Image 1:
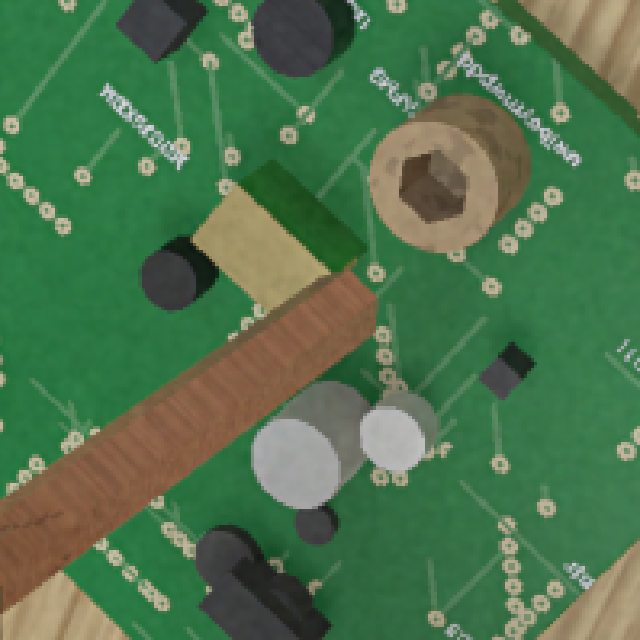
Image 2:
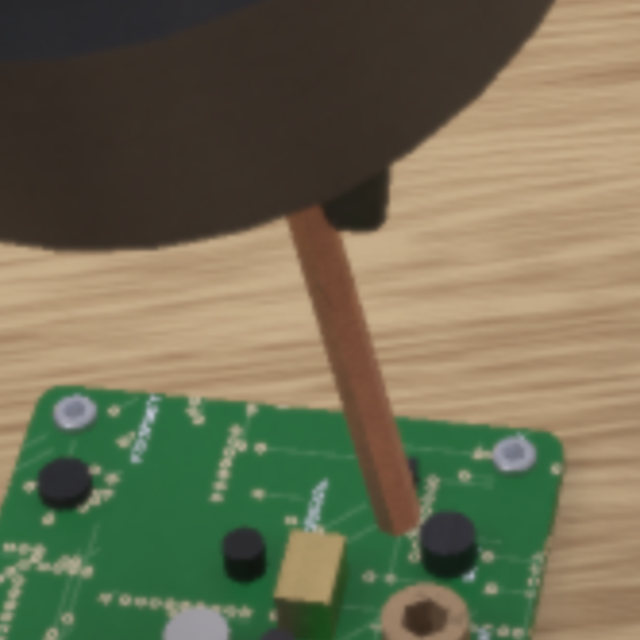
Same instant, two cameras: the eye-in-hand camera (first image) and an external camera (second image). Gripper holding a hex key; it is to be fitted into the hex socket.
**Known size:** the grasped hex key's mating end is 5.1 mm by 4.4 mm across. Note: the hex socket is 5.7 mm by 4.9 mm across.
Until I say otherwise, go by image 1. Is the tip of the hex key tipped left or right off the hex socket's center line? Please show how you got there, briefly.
Tip at (350, 302)
30 mm back along its center line: (48, 521)
If it were straight, that would be at (131, 497)
The difference has a component of 92.3 px left
At about 16.86 px/mm, that's 92.3 / 16.86 = 5.5 mm
Its tail end leans asin(5.5 / 30) = 11° that way, so its tip points right
Final answer: right
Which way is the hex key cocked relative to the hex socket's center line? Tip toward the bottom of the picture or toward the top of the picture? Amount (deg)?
5 deg up
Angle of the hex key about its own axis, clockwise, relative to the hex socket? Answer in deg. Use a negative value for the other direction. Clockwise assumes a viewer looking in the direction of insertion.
-2
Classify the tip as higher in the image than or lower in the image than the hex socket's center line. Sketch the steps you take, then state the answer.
Tip at (350, 302), hex socket at (433, 187)
Gap along the axis ≈ 17.2 mm
Pushed straight in, it lands at (444, 218)
Its miss has a component of 30.4 px toward the bottom of the picture
Scale that way ≈ 13.42 px/mm
Offset = 30.4 / 13.42 = 2.3 mm
Final answer: lower
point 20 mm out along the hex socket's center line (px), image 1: (320, 282)
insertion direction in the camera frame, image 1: [0.40, -0.24, 0.89]
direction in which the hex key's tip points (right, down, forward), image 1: [0.56, -0.30, 0.77]
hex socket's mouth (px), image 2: (424, 618)
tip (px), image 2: (400, 522)
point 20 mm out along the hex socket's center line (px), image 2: (414, 491)
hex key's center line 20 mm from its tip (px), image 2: (358, 378)
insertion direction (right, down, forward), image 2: [0.06, 0.84, 0.54]
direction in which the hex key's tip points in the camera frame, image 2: [0.23, 0.88, 0.42]
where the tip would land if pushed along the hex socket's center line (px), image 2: (409, 631)
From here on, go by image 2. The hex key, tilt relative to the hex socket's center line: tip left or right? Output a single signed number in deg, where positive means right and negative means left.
+9
